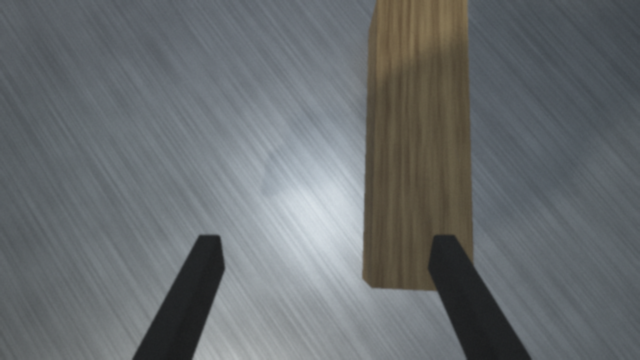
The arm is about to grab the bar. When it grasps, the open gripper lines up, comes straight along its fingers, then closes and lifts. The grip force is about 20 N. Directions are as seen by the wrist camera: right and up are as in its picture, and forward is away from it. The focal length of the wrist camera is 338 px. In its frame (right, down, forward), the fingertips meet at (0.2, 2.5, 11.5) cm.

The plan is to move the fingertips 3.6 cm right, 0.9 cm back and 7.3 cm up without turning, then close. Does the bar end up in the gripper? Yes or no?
No
